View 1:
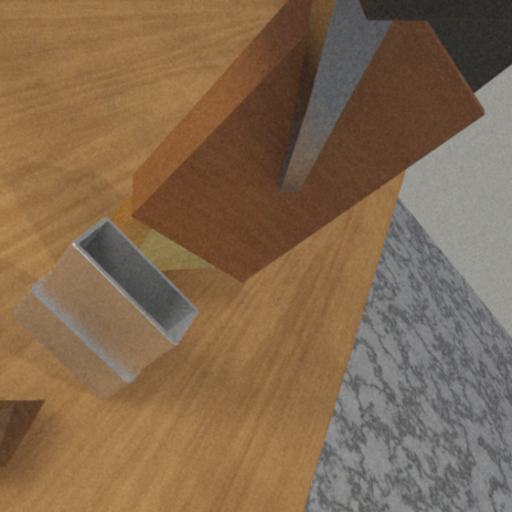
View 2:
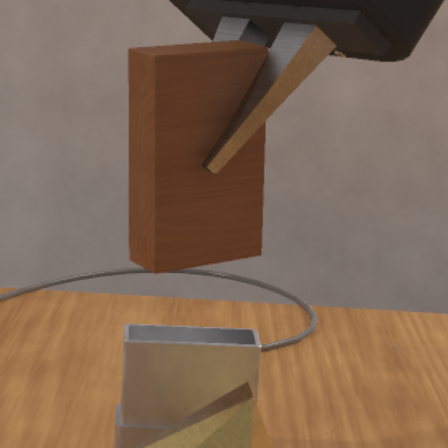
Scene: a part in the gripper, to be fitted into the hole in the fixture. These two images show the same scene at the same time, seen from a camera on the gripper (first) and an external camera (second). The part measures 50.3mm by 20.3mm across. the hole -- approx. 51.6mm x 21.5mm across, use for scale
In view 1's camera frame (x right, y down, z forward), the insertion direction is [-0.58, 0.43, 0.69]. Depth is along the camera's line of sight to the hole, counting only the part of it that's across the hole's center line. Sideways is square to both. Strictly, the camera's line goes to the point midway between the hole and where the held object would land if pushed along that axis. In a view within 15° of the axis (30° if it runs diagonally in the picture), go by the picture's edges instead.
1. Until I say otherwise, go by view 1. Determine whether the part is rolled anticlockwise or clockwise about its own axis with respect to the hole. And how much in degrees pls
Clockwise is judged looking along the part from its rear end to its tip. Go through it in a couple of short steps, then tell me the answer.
Across its tip, its midline runs from (132, 196) to (237, 262)
Matched to the hole, that would run from (141, 177) to (235, 283)
So it's rolled about 30° anticlockwise
=> 30° anticlockwise

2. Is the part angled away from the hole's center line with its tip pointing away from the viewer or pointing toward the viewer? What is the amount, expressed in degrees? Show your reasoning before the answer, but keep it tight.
If it were straight, the part would be seen about 56° from end-on
It's seen about 61° from end-on
Its rear end leans 61 - 56 = 5° away from the viewer, so its tip points toward the viewer
=> 5° toward
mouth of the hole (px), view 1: (140, 279)
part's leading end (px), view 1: (189, 232)
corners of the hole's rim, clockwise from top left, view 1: (78, 243), (107, 220), (195, 310), (174, 339)
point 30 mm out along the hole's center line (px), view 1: (186, 235)
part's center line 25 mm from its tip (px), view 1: (242, 186)
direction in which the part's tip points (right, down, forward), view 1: [-0.64, 0.45, 0.62]
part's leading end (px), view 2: (196, 258)
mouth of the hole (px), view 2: (191, 334)
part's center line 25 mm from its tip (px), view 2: (196, 198)
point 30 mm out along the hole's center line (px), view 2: (195, 263)
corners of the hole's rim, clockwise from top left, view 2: (129, 324), (252, 329), (256, 344), (128, 339)
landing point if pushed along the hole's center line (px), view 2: (191, 334)
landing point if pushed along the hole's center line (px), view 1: (140, 279)
